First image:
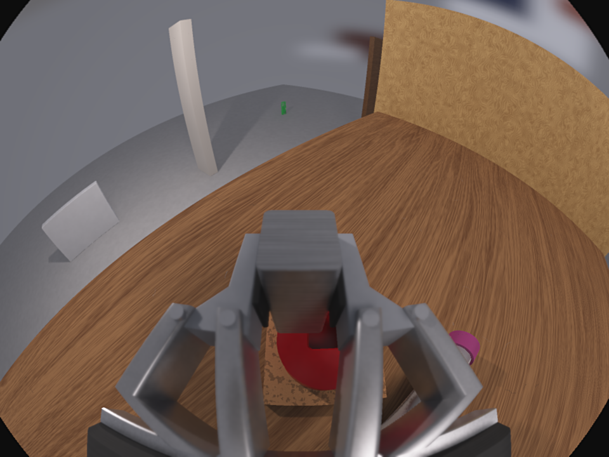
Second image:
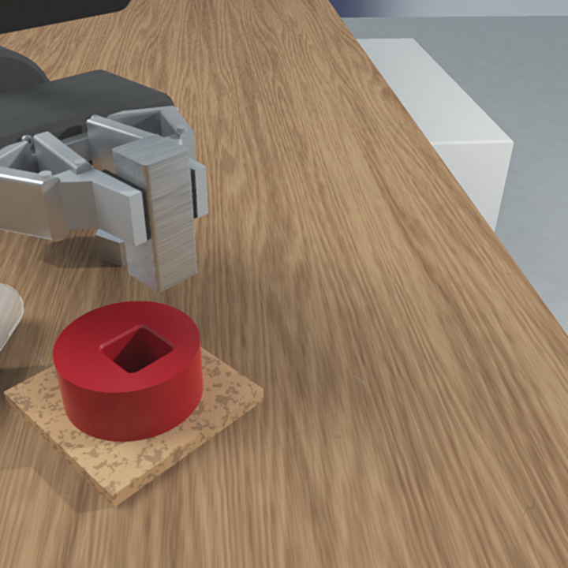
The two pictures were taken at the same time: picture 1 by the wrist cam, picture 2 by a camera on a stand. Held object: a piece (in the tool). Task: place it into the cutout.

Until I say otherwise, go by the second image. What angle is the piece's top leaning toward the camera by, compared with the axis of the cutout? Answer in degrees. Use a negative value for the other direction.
0
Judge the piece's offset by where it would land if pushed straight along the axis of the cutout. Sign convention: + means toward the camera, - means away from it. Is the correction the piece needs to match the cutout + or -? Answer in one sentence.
The correction is +.
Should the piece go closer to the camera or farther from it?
Closer
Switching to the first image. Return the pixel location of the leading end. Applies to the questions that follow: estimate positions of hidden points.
(299, 312)
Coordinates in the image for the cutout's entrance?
(327, 329)
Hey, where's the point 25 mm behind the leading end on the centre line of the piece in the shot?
(299, 288)
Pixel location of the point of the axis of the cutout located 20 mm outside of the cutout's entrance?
(332, 319)
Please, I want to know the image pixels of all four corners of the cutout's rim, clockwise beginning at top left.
(308, 312), (345, 311), (348, 347), (308, 348)
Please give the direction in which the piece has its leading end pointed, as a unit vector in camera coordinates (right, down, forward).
[0.00, 0.68, 0.73]
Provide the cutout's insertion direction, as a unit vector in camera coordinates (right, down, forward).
[0.00, 0.68, 0.73]
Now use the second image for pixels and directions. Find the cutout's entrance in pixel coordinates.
(136, 347)
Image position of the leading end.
(162, 272)
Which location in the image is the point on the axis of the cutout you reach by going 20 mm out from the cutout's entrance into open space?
(131, 310)
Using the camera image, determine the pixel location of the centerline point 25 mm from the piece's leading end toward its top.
(157, 220)
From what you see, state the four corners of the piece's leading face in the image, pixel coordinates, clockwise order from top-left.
(126, 272), (166, 253), (199, 272), (158, 293)
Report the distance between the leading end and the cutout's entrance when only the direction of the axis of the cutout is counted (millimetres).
30.9 mm
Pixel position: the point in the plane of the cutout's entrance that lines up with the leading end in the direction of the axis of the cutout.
(168, 330)
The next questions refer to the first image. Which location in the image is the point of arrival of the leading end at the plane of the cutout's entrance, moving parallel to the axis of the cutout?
(299, 330)
